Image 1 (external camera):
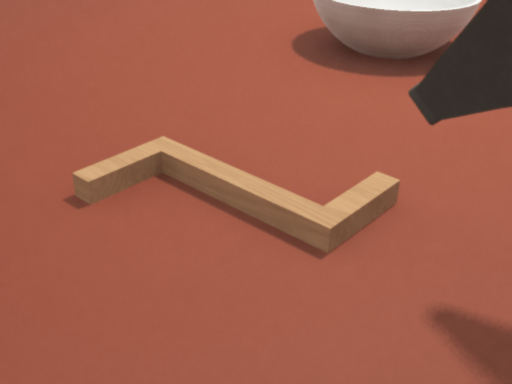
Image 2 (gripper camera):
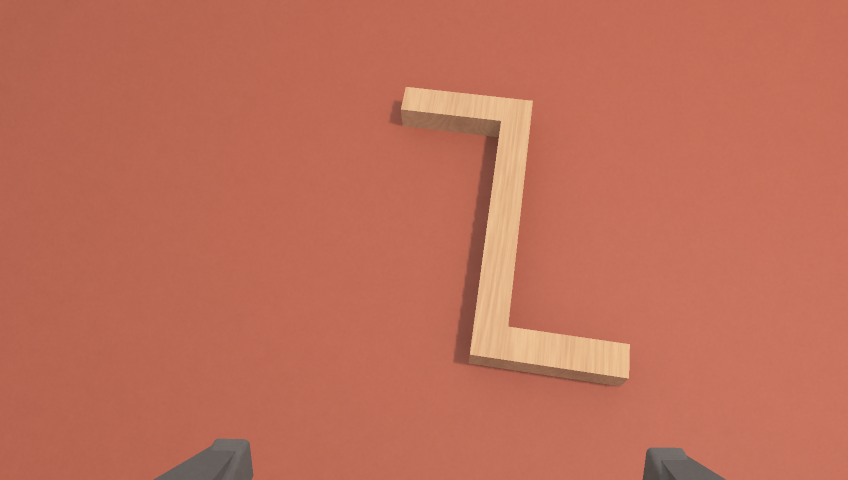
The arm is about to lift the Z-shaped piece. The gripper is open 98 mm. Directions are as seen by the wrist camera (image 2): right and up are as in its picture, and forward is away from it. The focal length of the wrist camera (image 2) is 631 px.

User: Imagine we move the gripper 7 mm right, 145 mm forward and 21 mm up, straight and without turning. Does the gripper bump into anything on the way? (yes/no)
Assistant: yes

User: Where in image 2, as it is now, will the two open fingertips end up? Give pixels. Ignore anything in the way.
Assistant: (348, 311) and (552, 314)
